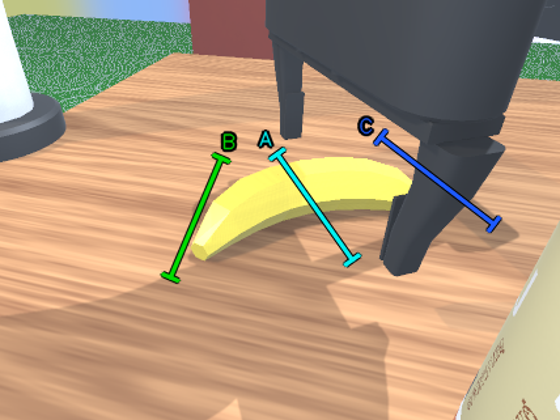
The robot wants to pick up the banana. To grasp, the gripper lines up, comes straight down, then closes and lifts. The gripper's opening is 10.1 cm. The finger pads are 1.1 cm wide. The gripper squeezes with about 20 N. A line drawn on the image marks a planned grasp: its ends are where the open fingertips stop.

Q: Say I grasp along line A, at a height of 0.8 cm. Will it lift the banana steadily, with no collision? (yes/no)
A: yes
